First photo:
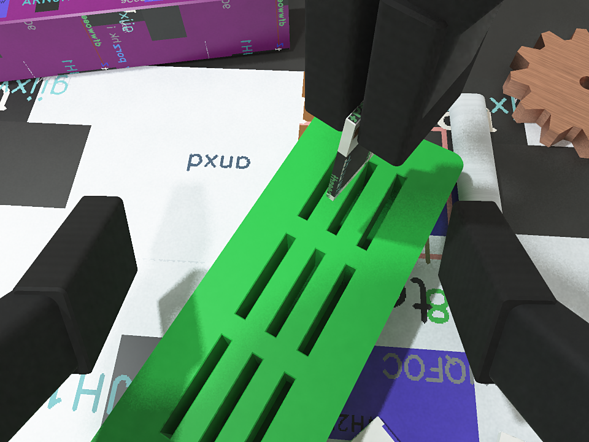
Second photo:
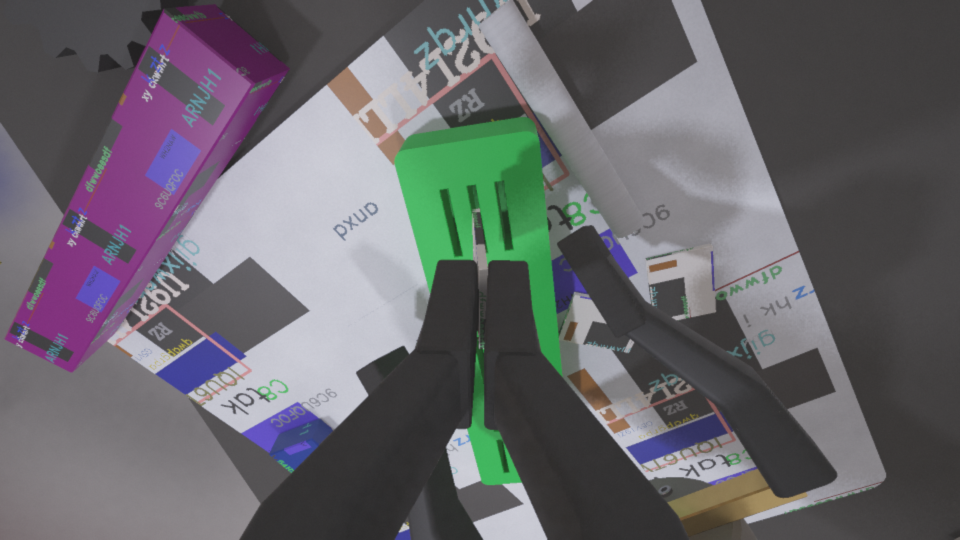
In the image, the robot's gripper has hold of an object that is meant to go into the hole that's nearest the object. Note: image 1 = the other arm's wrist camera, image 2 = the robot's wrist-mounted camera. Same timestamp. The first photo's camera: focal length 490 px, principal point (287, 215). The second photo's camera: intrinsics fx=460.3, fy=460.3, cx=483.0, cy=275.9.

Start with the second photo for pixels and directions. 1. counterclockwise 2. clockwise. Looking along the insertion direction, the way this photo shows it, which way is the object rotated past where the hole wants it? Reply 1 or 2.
2
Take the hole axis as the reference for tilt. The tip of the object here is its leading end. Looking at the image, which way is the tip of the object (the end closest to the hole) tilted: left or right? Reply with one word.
left
